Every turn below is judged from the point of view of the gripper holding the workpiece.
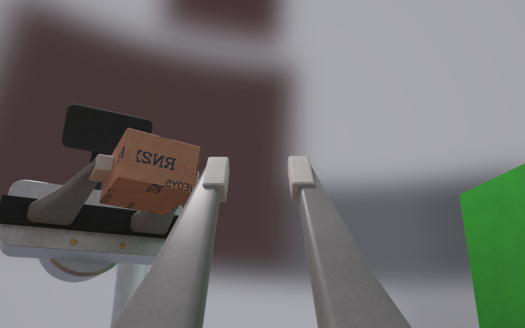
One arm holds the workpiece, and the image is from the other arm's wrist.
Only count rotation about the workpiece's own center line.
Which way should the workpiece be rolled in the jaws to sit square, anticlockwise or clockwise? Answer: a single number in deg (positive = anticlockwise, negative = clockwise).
-4.3
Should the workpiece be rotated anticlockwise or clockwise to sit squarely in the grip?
clockwise
